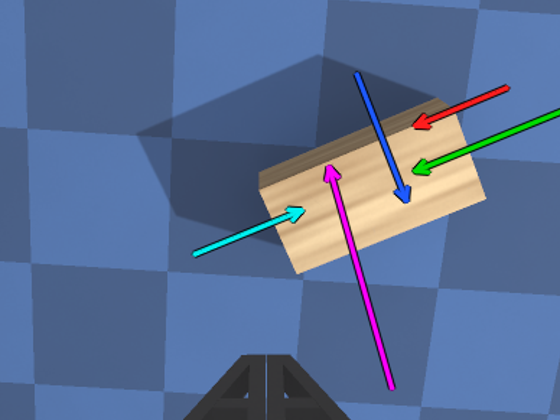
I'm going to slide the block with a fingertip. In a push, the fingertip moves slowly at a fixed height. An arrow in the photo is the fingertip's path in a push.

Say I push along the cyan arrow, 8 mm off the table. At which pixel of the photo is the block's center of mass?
(367, 184)

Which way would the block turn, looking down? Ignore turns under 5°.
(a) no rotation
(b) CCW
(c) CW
a
